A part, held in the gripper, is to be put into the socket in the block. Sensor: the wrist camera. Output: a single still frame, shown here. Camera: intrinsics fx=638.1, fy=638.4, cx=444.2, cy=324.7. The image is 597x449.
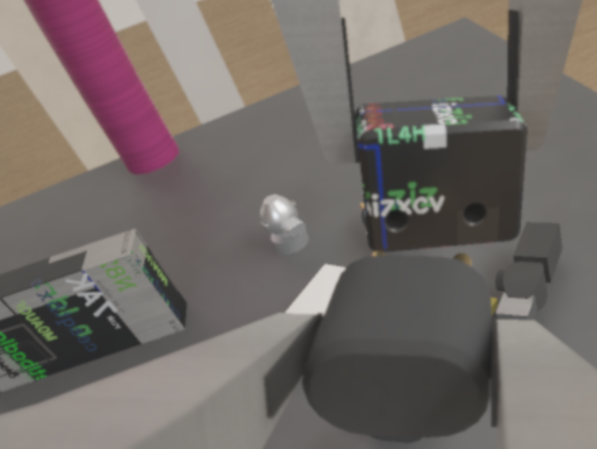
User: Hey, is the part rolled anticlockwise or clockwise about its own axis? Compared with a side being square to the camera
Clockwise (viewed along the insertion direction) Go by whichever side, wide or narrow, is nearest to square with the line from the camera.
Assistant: anticlockwise
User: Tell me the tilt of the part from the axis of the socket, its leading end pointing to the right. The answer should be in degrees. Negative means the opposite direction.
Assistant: 12
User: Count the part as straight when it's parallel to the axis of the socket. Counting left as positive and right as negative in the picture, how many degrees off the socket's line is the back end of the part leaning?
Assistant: 12°
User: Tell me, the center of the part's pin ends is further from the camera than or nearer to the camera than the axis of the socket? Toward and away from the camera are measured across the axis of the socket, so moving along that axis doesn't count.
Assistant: further
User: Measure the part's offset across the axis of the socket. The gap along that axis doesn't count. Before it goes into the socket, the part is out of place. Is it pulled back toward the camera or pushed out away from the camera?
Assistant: Pushed out
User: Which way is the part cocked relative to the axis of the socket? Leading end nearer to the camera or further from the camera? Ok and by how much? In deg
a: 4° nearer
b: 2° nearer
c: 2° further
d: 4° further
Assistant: d
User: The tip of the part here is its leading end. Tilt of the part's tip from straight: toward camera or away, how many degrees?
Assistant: Away, 4°
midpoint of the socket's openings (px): [435, 217]
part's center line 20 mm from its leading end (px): [411, 307]
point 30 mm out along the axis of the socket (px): [456, 287]
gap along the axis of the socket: 0.99 cm
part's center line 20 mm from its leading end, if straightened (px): [432, 309]
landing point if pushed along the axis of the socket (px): [415, 237]
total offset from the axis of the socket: 0.72 cm
